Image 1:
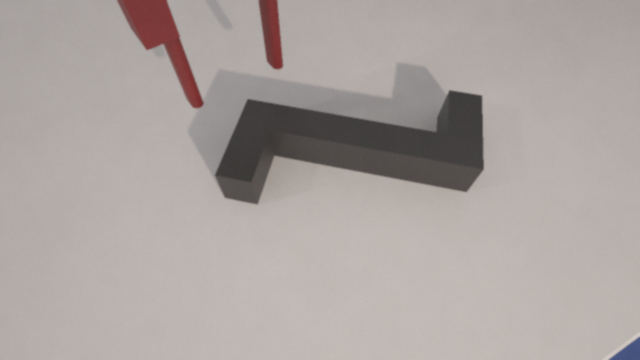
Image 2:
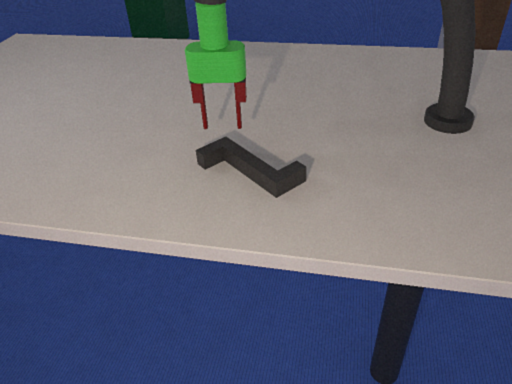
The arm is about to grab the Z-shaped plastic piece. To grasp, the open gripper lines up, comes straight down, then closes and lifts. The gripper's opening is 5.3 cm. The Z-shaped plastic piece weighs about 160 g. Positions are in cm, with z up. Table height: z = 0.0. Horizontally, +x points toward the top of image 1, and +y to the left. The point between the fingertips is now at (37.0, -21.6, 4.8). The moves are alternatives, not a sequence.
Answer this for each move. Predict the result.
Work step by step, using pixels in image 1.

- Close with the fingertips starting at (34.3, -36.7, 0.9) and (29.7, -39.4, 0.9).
Open fingertips: (448, 150) and (500, 206)
Their height above the table: 0.9 cm
Way in: a finger hits the Z-shaped plastic piece at (463, 125).
Answer: A finger hits the Z-shaped plastic piece on the way in.

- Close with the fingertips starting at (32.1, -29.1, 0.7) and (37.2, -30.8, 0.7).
Open fingertips: (346, 176) and (366, 121)
Their height above the table: 0.7 cm
Way in: clear.
The fingers overlap it by 2.4 cm from their tips.
Width at the pads: 2.4 cm
Once gripped, the pads press on it about 5° from head-on.
Weight: about 160 g
Center of mass: (356, 145), 0.1 cm horizontally from the middle of where it's gripped
The pads can hold that.
Answer: It's held firmly, and lifts cleanly.
